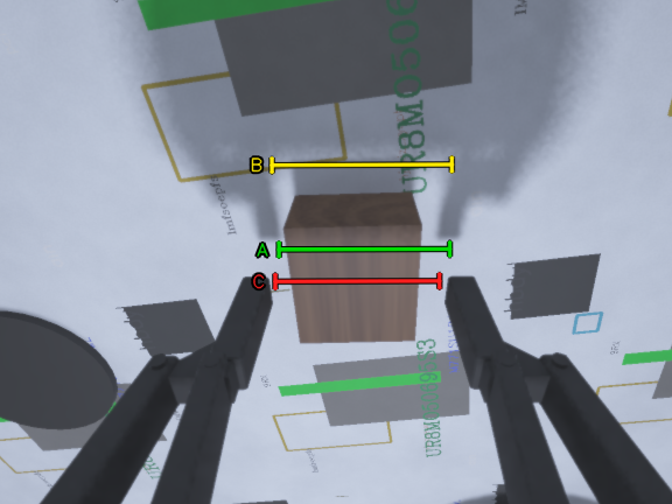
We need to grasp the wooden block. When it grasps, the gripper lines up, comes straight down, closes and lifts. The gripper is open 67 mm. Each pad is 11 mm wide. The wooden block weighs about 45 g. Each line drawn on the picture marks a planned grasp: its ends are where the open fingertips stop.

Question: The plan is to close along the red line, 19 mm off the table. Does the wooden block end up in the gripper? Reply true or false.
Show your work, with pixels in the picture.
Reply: Open fingertips: [275, 281] and [439, 280]
Way in: clear.
The fingers overlap it by 9 mm from their tips.
Width at the pads: 47 mm
Once gripped, the pads press on it head-on.
Weight: about 45 g
Center of mass: [355, 268], 3 mm horizontally from the middle of where it's gripped
The pads can hold that.
Answer: true
